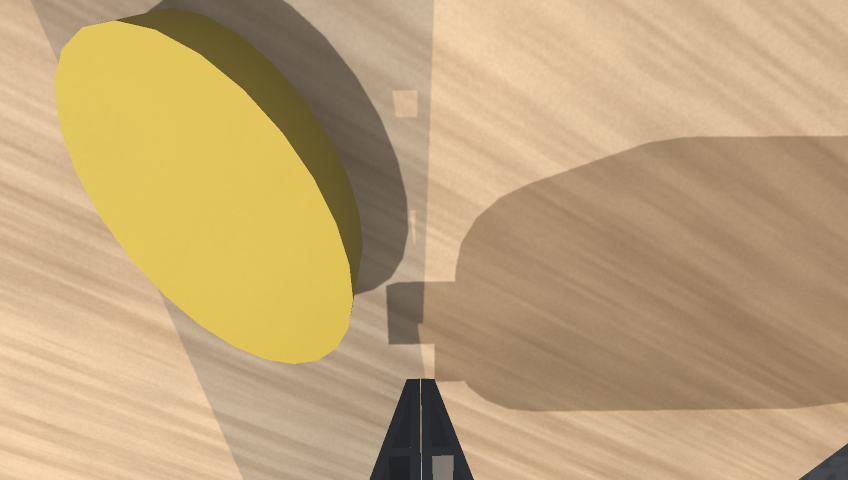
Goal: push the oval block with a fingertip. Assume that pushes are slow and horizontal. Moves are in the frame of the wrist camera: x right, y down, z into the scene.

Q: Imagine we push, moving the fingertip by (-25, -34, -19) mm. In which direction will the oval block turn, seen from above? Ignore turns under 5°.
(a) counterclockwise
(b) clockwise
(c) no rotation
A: c
